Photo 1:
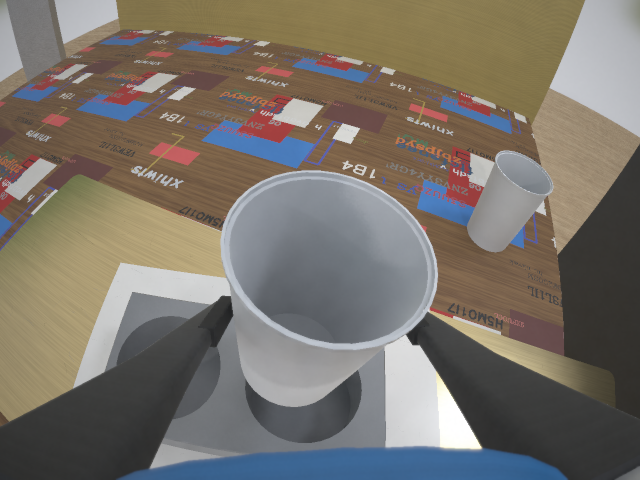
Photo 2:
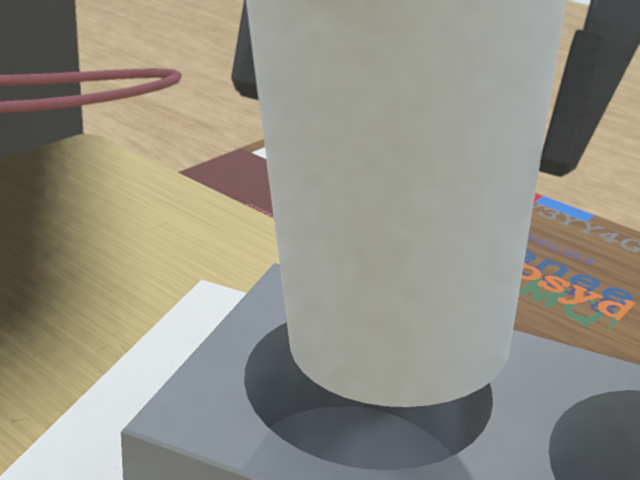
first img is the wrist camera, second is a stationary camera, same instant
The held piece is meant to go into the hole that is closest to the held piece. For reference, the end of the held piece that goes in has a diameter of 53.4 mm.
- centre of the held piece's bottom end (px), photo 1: (291, 357)
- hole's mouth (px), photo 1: (303, 386)
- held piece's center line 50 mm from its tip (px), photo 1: (308, 313)
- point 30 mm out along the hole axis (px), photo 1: (307, 369)
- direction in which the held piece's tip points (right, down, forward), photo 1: [-0.22, 0.63, 0.75]
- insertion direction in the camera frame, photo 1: [-0.11, 0.64, 0.76]
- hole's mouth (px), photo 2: (368, 379)
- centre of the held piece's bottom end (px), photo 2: (398, 337)
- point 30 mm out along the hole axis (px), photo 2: (380, 285)
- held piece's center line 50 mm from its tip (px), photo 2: (401, 146)
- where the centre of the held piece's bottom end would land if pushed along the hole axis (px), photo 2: (388, 407)
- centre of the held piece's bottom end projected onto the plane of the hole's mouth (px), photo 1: (290, 371)

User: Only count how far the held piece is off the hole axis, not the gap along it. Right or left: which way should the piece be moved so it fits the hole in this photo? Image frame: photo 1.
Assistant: right

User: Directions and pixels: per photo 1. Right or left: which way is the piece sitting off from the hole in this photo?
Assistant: left

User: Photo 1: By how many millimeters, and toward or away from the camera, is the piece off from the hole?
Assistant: 8 mm away from the camera.

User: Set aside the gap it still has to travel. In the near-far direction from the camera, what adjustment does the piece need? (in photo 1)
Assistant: Move it nearer the camera.

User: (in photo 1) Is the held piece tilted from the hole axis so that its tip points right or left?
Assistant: left

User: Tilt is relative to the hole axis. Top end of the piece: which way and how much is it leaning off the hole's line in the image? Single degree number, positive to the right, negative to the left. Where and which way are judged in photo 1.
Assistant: 6°
